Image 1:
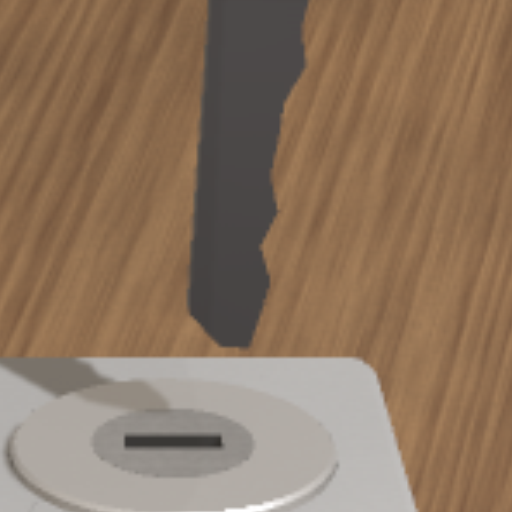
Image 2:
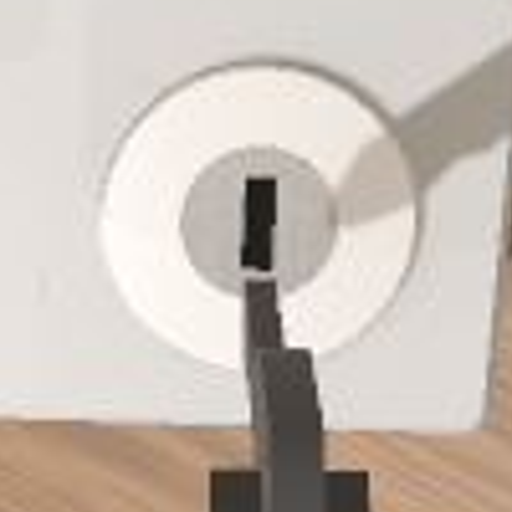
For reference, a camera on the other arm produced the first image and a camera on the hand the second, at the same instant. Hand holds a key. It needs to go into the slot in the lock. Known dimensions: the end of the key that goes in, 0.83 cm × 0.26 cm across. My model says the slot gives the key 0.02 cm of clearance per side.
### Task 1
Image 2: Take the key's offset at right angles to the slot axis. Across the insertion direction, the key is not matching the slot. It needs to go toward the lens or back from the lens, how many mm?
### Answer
Toward the lens, 4.8 mm.
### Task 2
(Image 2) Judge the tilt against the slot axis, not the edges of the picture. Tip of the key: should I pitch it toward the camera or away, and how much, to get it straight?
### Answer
Away, 3°
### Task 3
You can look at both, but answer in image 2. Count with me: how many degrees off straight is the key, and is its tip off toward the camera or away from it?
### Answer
3 degrees, toward the camera.
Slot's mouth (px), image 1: (173, 442)
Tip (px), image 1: (233, 342)
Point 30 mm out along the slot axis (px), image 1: (180, 115)
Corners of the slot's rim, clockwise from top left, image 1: (123, 435), (221, 435), (223, 449), (124, 449)
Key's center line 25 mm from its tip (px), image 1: (256, 60)
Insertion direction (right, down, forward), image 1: [0.00, 0.91, 0.41]
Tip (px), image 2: (257, 311)
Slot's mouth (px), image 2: (259, 223)
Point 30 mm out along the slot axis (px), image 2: (274, 332)
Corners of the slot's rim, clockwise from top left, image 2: (245, 176), (277, 177), (272, 270), (240, 269)
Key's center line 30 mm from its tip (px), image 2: (275, 455)
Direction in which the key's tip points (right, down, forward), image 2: [-0.02, -0.43, 0.90]
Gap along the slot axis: 9.7 mm
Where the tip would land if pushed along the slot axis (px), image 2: (252, 277)
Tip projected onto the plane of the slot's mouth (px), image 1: (230, 444)
